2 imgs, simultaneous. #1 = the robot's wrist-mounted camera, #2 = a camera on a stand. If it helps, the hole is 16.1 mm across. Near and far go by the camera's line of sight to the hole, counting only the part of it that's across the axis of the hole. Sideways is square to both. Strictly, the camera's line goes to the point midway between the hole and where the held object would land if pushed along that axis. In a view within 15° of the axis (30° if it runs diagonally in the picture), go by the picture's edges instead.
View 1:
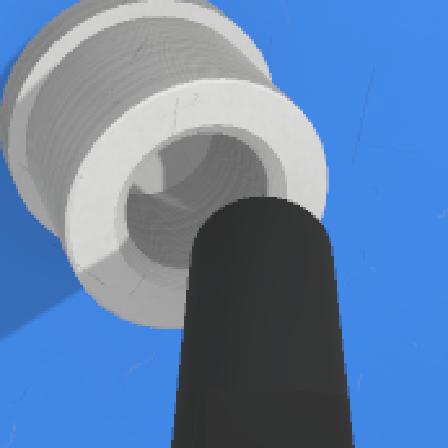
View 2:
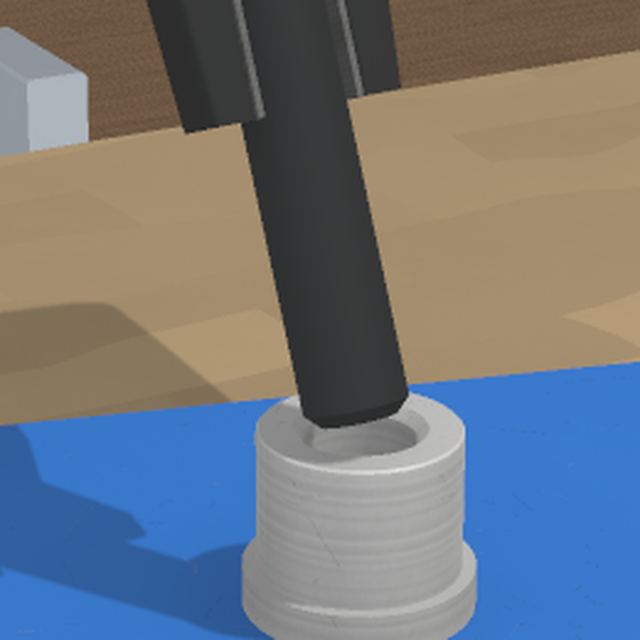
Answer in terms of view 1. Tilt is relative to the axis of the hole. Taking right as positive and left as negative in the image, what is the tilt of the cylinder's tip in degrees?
18°
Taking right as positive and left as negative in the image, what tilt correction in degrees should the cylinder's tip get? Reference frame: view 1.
-18°
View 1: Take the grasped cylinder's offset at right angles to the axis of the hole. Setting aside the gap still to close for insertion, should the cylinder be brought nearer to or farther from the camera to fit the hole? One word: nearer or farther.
nearer
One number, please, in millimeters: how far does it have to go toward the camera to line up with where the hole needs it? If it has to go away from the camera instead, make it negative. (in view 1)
+6 mm
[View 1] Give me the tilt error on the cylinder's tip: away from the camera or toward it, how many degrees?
Away from the camera, 11°
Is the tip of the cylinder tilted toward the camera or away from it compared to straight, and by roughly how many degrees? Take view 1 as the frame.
Away from the camera, 11°
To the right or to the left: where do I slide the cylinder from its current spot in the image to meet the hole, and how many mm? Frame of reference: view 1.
To the left, 2 mm
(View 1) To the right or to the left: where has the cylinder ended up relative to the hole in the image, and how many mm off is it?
To the right, 2 mm
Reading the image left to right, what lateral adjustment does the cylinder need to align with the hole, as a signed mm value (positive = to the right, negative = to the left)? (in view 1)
-2 mm
